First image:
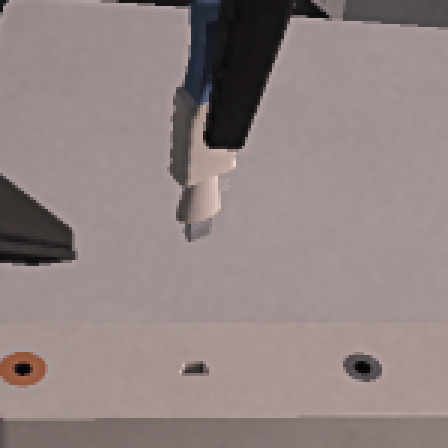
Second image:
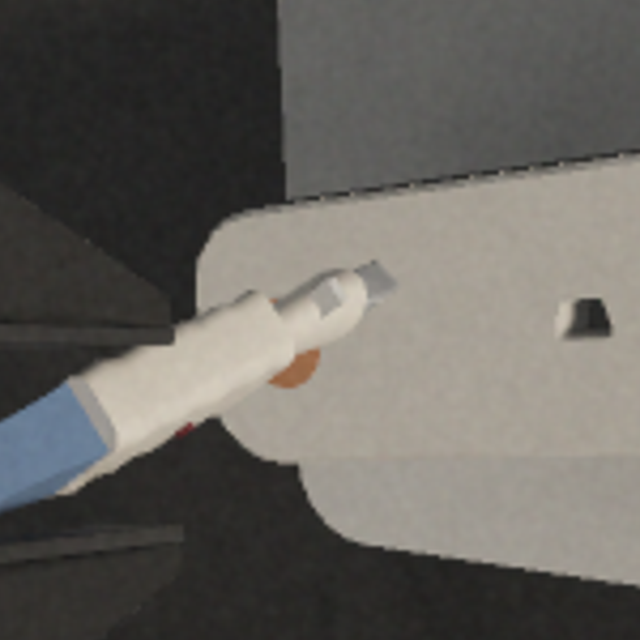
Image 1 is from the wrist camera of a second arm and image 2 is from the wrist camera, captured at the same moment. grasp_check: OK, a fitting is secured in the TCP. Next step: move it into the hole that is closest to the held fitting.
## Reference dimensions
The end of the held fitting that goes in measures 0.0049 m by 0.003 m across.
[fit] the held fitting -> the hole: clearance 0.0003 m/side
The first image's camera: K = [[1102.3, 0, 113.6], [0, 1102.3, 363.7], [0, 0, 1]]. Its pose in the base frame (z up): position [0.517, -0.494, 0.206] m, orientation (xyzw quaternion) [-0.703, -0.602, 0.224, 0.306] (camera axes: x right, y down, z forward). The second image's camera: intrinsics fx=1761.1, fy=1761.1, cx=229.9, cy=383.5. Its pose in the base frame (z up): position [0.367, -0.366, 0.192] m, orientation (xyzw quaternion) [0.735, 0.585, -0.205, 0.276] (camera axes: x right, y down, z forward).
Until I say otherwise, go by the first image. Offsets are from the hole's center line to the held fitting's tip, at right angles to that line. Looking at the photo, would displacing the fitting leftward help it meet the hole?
No

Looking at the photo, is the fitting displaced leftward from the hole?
Yes

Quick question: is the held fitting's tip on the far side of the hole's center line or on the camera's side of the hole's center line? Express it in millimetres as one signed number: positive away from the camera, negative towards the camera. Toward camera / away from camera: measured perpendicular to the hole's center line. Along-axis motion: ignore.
6

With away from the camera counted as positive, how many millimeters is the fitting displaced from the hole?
6 mm

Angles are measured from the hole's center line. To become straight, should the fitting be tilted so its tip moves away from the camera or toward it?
It should be tilted so its tip moves toward the camera.

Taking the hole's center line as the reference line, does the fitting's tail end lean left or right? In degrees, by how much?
left, 1 degree

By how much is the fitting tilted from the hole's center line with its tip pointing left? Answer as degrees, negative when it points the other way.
-1

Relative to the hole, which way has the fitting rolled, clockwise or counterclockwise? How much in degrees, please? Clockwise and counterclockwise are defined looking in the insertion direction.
counterclockwise, 24 degrees

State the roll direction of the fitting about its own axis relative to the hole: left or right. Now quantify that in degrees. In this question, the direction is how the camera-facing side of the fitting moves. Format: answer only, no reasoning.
right, 24 degrees
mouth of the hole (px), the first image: (194, 368)
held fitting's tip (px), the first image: (195, 233)
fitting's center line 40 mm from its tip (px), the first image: (212, 59)
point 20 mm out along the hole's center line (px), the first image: (206, 293)
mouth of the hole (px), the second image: (582, 319)
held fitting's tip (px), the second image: (372, 284)
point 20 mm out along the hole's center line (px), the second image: (466, 353)
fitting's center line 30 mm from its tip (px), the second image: (106, 416)
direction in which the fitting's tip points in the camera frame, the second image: [0.64, -0.33, 0.70]
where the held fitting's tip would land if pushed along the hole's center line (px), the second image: (552, 245)
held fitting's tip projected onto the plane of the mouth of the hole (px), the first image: (180, 344)

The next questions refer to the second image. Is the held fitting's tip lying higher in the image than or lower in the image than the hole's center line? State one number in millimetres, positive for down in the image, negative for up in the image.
-7

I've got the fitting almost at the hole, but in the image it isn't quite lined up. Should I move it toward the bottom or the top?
bottom

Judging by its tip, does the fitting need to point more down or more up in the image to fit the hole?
down

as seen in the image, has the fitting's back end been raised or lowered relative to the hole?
it's been lowered.
